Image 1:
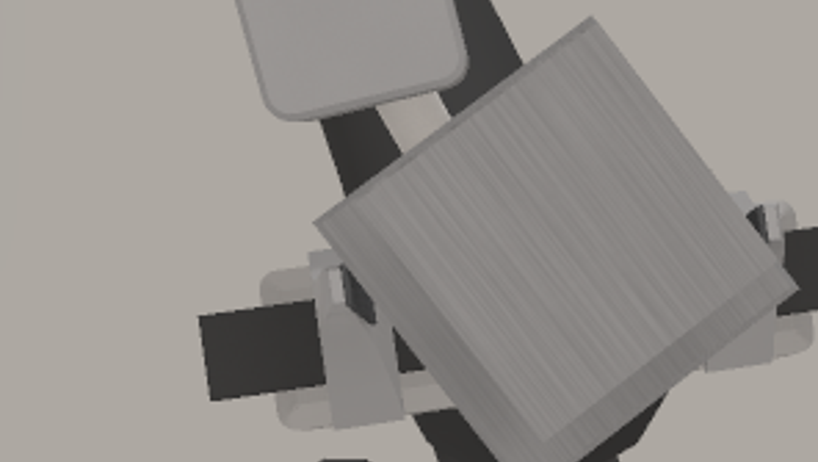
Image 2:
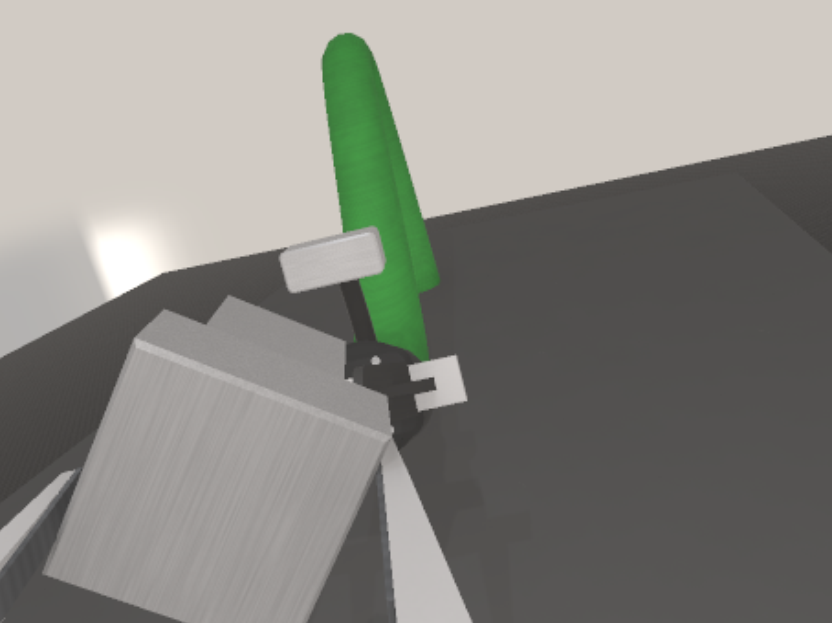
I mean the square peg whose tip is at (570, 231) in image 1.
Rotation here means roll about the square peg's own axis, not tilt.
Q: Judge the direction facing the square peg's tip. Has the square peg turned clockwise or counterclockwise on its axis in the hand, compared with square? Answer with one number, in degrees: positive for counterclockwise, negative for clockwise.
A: 29.0
